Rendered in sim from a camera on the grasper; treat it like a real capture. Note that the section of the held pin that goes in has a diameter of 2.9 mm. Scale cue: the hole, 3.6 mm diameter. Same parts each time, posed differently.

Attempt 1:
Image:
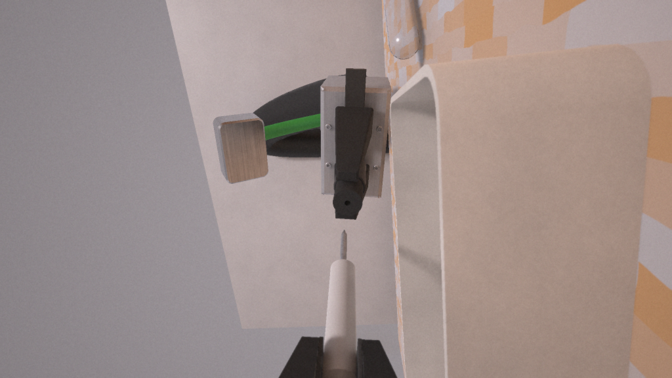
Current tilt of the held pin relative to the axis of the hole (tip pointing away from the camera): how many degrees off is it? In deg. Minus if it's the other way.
0
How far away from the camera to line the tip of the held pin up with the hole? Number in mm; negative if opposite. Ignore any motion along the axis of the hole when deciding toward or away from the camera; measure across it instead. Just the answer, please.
0
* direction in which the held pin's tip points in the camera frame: [0.04, -0.47, 0.88]
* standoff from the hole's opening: 27 mm

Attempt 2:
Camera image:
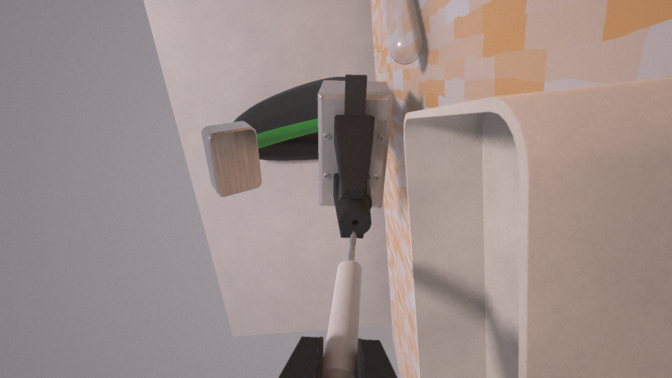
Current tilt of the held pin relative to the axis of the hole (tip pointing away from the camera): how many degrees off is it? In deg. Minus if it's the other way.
1
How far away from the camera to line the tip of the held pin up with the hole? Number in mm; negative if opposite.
3
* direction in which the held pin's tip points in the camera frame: [0.11, -0.46, 0.88]
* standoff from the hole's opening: 11 mm

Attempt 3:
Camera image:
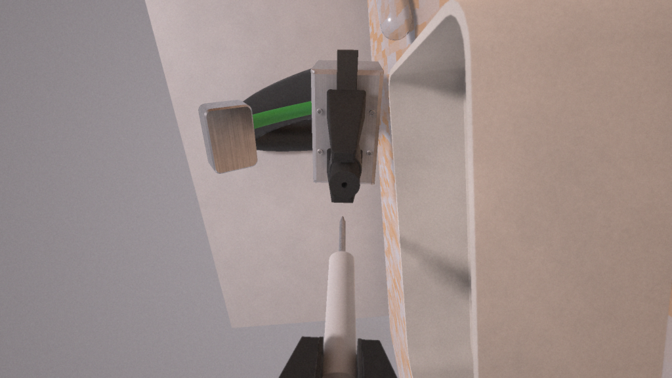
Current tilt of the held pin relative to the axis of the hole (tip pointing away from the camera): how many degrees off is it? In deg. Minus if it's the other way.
-7
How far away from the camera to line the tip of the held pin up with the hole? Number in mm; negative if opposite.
-3
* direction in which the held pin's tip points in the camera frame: [0.03, -0.58, 0.81]
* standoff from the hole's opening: 27 mm

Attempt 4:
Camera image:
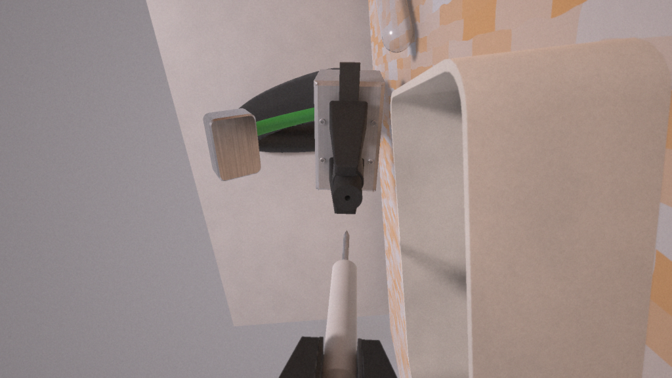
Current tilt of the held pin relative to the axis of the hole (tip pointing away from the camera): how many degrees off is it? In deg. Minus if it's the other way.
1
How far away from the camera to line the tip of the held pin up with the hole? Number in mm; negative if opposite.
-2
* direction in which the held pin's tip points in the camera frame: [0.06, -0.47, 0.88]
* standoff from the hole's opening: 28 mm

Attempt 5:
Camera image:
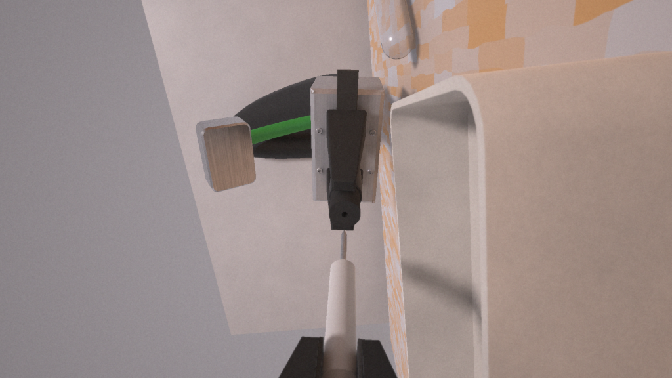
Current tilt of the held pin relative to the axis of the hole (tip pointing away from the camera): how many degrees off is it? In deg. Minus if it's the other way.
0
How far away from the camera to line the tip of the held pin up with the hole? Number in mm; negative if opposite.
0
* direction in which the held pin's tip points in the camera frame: [0.04, -0.47, 0.88]
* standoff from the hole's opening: 14 mm

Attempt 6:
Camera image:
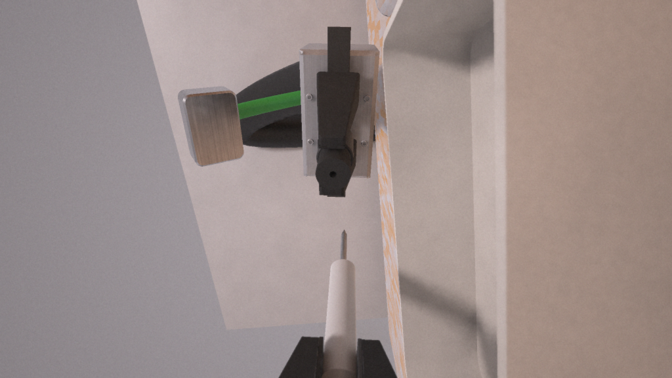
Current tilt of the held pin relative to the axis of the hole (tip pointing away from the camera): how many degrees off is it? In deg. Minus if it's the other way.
0
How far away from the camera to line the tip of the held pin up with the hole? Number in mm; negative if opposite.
-27
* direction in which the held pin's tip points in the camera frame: [0.04, -0.47, 0.88]
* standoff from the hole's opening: 9 mm

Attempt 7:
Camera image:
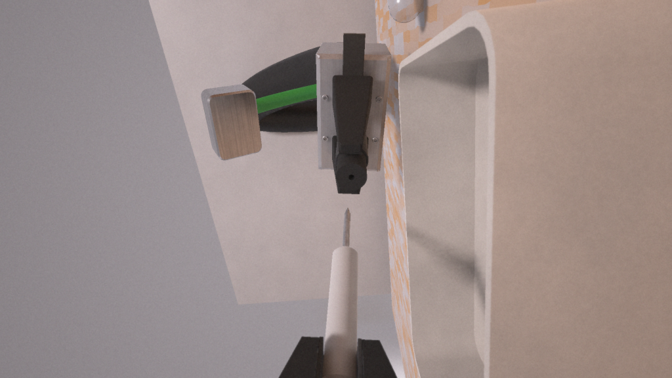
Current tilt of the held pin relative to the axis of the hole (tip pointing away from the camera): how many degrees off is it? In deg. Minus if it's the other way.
-8
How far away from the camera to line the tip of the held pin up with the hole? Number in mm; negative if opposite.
0
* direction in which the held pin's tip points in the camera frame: [0.06, -0.65, 0.76]
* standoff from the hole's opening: 28 mm

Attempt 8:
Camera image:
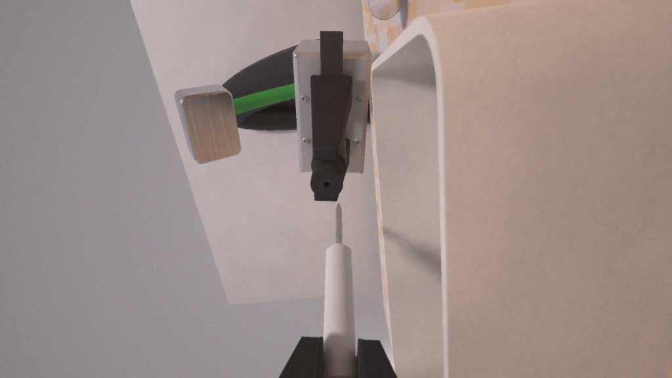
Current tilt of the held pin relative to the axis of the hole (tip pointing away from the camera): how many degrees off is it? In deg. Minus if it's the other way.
-9
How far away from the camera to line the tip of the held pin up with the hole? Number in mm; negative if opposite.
2
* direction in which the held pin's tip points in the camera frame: [0.00, -0.68, 0.73]
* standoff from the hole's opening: 18 mm
